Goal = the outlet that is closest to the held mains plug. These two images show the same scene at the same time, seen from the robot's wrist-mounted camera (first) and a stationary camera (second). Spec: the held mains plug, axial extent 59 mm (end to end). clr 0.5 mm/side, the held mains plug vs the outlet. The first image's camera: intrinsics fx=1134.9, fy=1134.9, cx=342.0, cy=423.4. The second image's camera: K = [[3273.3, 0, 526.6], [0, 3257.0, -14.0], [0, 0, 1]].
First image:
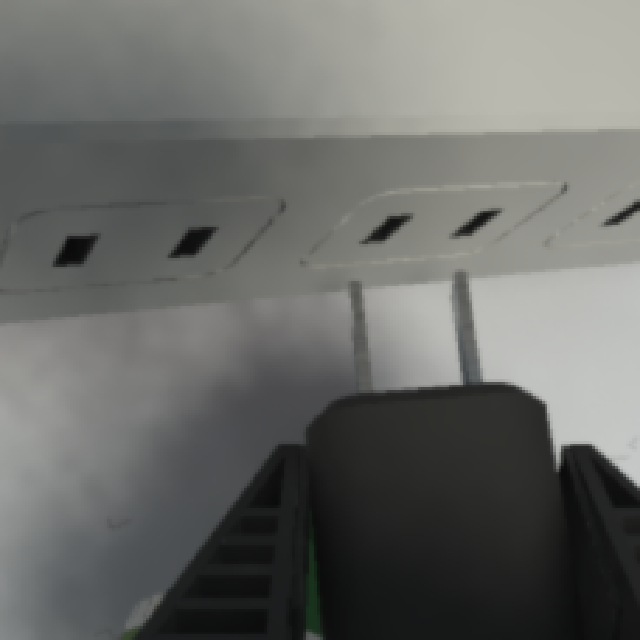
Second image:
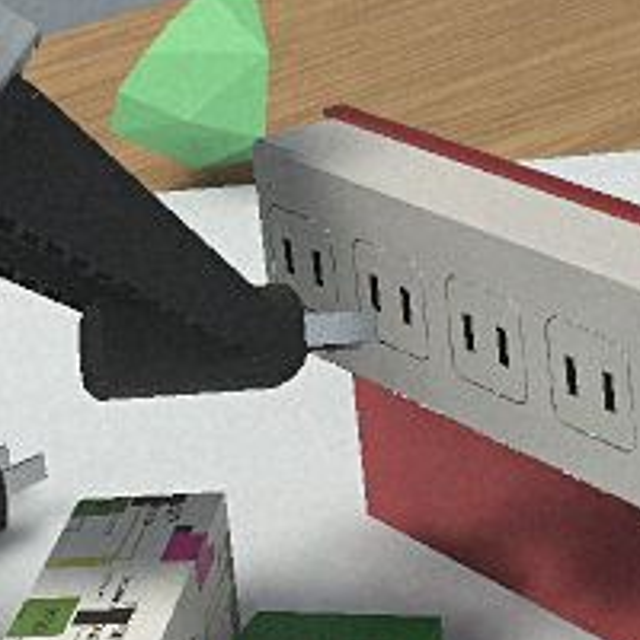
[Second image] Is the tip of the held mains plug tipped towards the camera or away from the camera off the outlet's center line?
towards
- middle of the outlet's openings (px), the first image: (432, 226)
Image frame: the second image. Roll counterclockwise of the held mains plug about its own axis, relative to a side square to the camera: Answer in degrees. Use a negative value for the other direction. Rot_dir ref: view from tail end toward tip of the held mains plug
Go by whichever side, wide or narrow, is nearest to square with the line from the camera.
8
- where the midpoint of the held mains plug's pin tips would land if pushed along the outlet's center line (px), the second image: (388, 324)
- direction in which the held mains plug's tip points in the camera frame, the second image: [0.94, -0.02, 0.35]
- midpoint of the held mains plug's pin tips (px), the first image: (406, 287)
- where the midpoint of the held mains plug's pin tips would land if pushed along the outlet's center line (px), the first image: (396, 246)
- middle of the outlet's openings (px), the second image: (390, 299)
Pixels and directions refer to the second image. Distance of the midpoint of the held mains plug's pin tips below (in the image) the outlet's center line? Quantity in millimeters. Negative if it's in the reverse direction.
4.9
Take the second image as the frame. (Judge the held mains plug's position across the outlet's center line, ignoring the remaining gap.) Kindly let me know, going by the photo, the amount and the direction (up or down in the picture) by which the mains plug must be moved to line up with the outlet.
Up, 4.9 mm
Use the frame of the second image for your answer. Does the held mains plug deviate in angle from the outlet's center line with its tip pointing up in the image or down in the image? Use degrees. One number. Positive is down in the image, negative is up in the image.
12
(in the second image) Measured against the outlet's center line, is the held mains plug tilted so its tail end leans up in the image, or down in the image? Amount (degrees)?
up, 12 degrees
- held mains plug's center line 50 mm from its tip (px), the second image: (136, 345)
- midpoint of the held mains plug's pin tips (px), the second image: (367, 330)
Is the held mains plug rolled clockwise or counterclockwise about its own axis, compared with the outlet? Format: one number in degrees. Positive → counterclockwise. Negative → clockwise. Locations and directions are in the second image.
25
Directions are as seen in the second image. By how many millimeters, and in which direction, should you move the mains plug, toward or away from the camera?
3.9 mm toward the camera
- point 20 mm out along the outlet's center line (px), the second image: (308, 323)
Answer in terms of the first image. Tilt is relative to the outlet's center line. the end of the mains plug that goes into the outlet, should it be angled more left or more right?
left
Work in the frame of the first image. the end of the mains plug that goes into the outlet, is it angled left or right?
right
